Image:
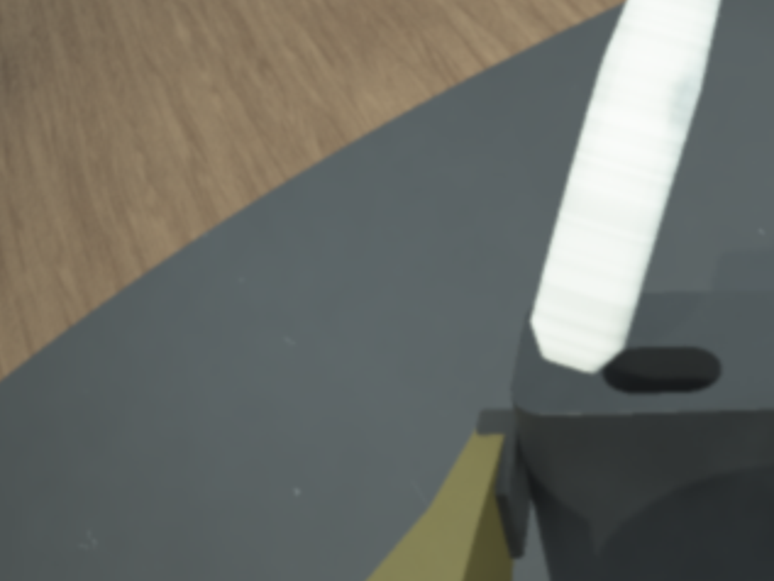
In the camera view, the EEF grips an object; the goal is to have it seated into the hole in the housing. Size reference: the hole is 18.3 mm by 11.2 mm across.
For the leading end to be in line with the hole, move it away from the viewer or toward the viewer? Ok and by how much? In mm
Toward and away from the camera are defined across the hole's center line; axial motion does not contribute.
12.2 mm away
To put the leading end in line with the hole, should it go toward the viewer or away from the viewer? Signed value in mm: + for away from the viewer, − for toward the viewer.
12.2
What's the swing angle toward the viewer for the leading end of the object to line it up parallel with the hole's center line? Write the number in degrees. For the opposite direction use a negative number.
-20
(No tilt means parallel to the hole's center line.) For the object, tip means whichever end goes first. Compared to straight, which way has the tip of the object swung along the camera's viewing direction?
Toward the camera
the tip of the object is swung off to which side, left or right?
left
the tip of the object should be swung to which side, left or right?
right
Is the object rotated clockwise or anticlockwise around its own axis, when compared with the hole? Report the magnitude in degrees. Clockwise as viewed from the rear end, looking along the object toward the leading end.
10° clockwise
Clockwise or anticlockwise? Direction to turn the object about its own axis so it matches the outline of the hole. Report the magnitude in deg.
10° anticlockwise
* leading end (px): [569, 361]
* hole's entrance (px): [661, 369]
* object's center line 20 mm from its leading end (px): [610, 214]
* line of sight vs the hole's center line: 51°
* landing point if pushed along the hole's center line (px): [578, 431]
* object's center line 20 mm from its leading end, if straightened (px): [554, 228]
